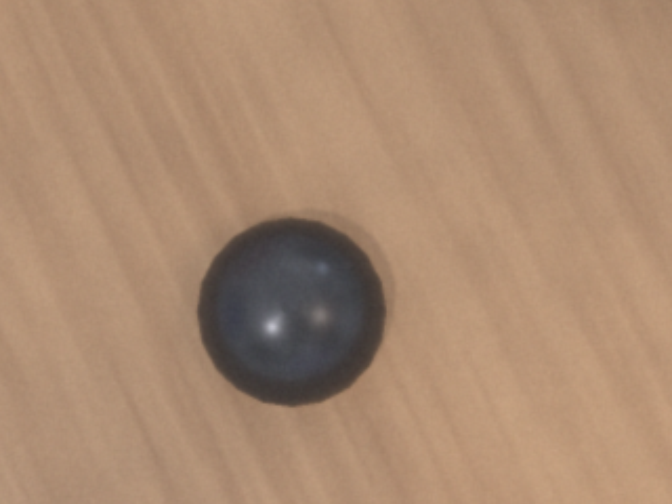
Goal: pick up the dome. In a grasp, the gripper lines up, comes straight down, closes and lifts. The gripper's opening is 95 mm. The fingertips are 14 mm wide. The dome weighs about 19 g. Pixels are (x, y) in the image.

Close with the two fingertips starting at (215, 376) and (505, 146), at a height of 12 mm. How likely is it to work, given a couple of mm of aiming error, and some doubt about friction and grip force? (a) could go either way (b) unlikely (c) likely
a
